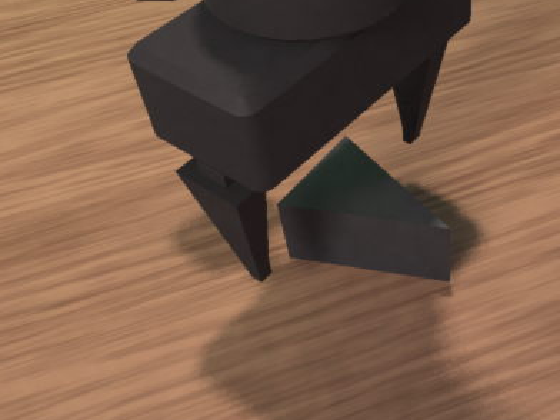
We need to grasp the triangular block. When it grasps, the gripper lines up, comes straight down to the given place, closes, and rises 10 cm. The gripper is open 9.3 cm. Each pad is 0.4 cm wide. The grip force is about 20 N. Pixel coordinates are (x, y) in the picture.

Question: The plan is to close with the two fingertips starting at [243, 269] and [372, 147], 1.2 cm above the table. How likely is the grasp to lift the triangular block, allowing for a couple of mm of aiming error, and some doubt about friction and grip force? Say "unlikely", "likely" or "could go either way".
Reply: could go either way
